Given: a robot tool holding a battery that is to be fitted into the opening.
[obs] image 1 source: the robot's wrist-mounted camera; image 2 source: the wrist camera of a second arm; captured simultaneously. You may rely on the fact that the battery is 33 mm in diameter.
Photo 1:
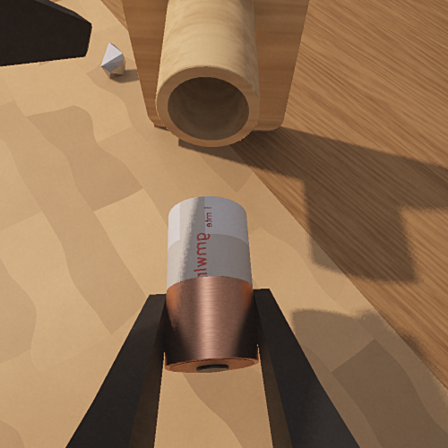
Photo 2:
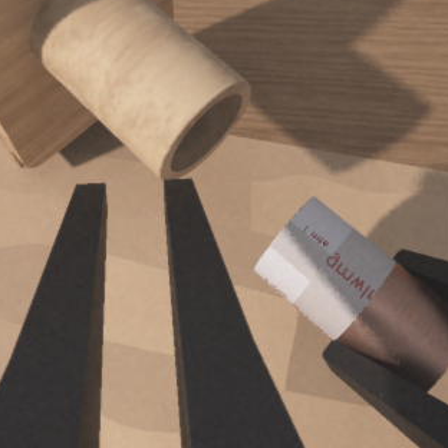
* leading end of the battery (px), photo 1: (208, 217)
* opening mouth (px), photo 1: (208, 111)
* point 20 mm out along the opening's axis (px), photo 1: (207, 148)
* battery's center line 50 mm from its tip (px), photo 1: (211, 335)
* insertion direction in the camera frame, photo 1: [-0.03, -0.89, 0.45]
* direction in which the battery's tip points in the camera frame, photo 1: [-0.08, -0.89, 0.44]
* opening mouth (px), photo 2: (207, 133)
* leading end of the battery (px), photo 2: (283, 232)
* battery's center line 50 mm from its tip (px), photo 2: (407, 336)
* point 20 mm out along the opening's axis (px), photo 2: (251, 173)
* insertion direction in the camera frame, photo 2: [-0.71, -0.62, 0.33]
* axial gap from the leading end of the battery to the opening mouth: 38.1 mm
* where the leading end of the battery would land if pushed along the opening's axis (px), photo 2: (205, 160)
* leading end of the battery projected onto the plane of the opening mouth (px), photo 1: (210, 148)

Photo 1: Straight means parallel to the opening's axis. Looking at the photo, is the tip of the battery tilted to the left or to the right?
To the left.

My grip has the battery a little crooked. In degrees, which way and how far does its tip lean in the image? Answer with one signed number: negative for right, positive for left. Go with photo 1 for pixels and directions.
3°

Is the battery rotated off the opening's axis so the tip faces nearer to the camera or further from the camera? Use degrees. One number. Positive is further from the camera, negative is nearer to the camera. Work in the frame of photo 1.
0

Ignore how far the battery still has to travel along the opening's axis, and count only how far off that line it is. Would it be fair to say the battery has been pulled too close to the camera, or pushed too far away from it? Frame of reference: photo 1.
pushed

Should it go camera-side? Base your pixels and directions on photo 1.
Yes.

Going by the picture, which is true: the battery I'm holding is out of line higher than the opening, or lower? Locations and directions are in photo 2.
lower

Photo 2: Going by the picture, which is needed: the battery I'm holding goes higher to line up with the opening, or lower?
higher
